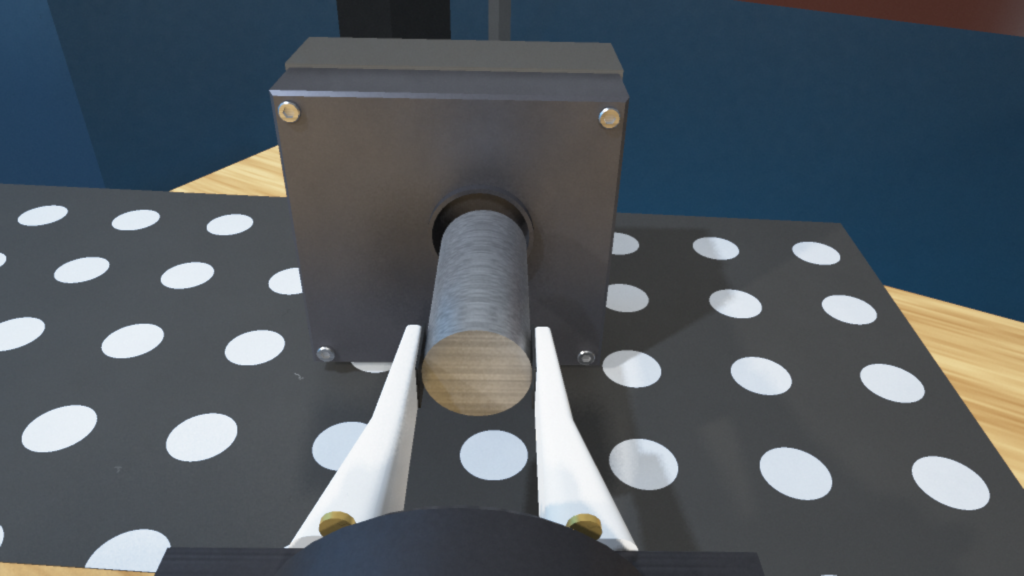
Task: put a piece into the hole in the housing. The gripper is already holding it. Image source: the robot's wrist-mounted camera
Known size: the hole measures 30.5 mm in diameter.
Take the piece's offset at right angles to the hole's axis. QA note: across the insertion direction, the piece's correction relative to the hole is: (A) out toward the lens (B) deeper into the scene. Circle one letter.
B
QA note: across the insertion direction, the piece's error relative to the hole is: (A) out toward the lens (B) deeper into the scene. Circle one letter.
A
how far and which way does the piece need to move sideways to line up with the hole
1.2 mm left
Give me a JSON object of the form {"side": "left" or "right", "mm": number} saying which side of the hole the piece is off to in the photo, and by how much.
{"side": "right", "mm": 1.2}
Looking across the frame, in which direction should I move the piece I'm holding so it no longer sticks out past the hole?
To the left.
